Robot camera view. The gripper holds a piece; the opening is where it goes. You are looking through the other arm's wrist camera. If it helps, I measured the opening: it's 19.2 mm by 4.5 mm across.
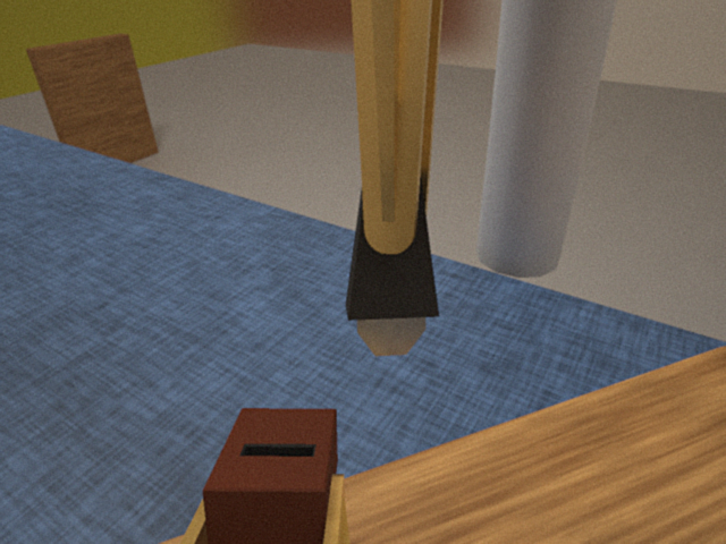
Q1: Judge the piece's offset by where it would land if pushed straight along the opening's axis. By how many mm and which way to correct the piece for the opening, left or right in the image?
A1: 31.7 mm left

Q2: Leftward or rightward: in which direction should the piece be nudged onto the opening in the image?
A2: Leftward

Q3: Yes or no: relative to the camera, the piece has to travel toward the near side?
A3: Yes

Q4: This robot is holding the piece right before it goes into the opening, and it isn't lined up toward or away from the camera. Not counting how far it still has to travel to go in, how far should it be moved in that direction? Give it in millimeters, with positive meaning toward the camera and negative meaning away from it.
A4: +7.1 mm

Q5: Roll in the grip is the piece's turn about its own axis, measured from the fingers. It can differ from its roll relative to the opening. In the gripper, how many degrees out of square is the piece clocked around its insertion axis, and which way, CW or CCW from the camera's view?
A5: 21° CCW

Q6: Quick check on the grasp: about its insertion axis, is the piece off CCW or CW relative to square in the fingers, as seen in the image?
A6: CCW

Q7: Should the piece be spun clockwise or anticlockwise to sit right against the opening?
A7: clockwise

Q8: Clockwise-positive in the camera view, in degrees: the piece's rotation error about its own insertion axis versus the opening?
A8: -7°

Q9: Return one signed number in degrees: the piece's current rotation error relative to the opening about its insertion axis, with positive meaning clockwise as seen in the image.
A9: -7
